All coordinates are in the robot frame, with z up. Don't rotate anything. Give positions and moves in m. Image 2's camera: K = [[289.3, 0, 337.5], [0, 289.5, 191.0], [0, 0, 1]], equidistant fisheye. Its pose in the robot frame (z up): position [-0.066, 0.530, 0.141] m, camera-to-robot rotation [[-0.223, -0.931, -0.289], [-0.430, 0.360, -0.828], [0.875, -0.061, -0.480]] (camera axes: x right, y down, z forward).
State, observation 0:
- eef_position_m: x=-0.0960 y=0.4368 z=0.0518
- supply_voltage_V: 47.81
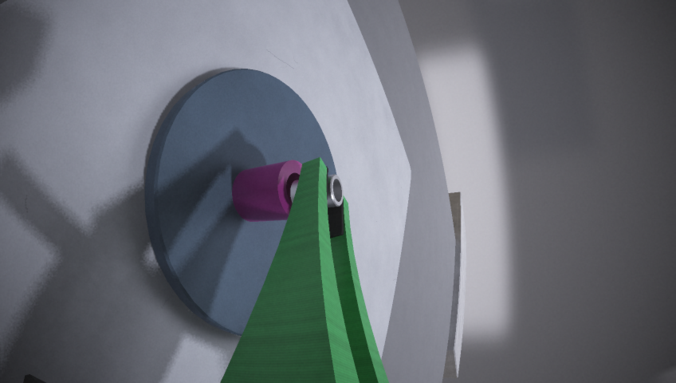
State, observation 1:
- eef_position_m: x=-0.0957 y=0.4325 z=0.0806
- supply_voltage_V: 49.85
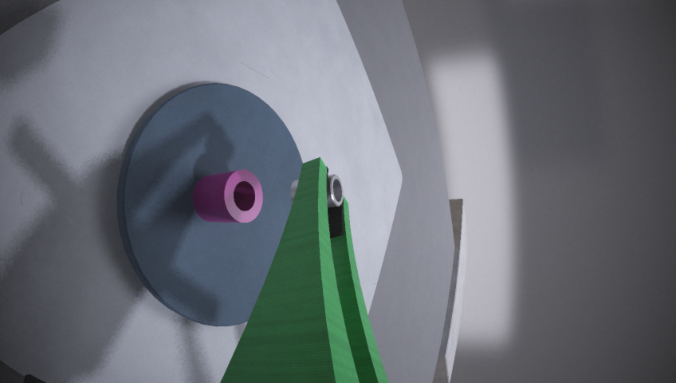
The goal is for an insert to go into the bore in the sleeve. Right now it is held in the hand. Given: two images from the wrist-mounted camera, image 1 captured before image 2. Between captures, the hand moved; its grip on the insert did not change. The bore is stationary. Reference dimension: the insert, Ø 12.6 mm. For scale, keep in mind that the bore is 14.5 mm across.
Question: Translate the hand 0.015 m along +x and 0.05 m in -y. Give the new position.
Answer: x=-0.0807 y=0.3825 z=0.0806
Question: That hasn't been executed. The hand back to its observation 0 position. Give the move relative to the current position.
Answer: x=-0.0003 y=0.0043 z=-0.0288
